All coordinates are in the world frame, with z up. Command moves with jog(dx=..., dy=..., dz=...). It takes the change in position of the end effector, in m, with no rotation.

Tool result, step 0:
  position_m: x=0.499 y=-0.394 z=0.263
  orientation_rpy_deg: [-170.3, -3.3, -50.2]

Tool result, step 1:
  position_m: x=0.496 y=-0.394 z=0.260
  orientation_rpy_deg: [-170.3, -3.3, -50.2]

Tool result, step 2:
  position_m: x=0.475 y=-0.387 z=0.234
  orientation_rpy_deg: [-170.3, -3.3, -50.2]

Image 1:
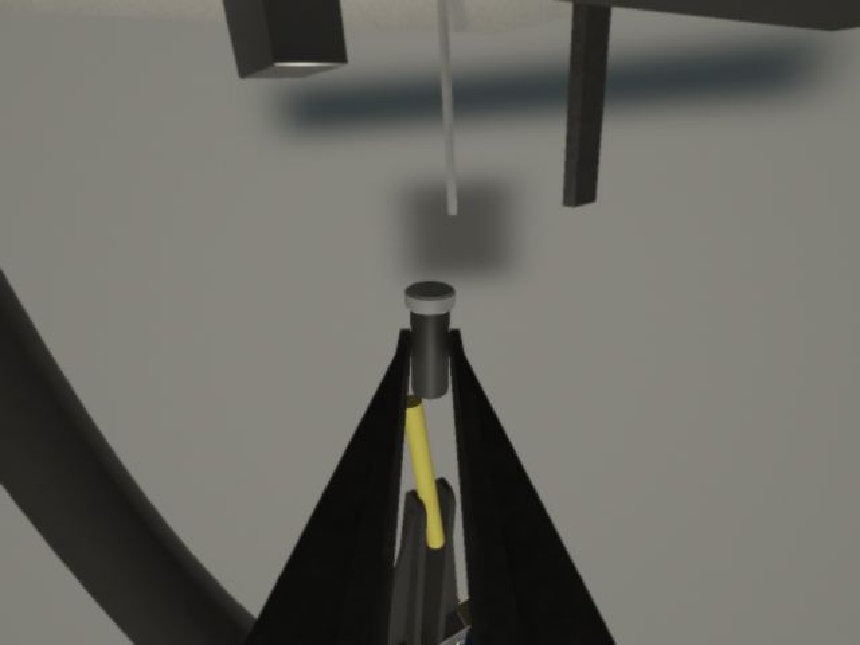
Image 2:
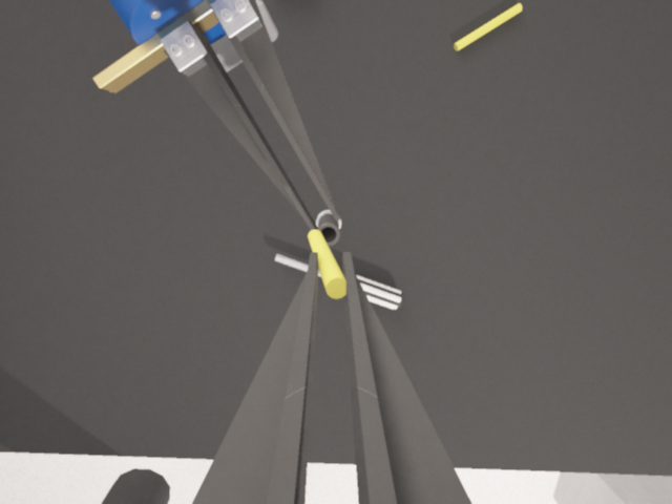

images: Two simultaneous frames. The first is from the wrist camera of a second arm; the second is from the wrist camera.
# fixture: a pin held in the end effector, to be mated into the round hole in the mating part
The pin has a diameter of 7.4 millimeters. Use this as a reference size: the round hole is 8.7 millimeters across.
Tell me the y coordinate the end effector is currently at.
-0.387
